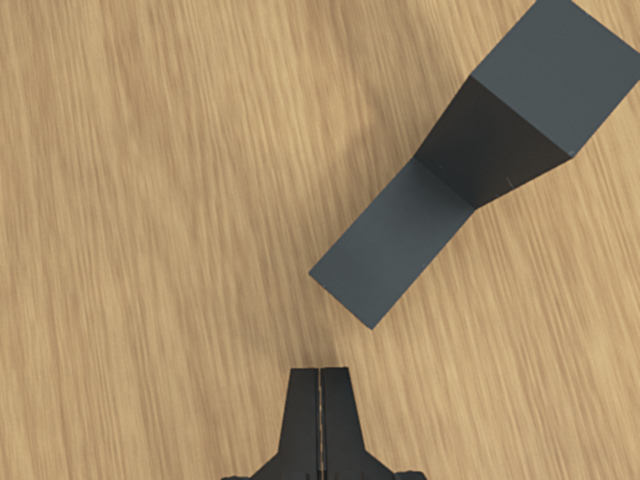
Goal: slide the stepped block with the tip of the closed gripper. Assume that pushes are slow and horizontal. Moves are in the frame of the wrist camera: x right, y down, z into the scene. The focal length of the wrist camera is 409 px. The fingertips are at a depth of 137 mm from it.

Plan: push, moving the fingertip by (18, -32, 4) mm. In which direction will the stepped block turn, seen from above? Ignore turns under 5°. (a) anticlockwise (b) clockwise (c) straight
c

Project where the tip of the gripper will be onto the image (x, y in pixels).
(371, 282)

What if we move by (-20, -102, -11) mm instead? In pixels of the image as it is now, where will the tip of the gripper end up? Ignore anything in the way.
(254, 62)

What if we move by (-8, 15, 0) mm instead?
(295, 422)
